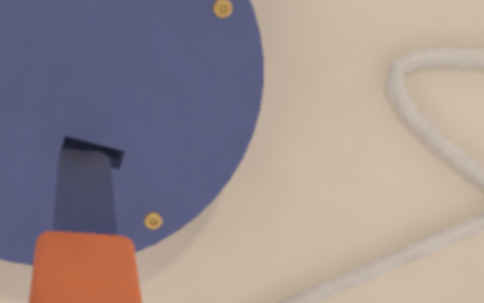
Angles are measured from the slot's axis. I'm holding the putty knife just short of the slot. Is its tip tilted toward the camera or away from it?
Away from the camera.
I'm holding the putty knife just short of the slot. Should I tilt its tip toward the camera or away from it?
Toward the camera.
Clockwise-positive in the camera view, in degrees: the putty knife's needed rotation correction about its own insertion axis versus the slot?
10°
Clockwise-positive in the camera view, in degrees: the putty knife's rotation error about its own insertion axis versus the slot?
-10°
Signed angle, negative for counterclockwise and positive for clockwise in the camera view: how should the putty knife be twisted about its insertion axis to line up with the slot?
10°
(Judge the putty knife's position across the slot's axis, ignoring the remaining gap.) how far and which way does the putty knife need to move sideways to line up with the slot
2.3 mm right
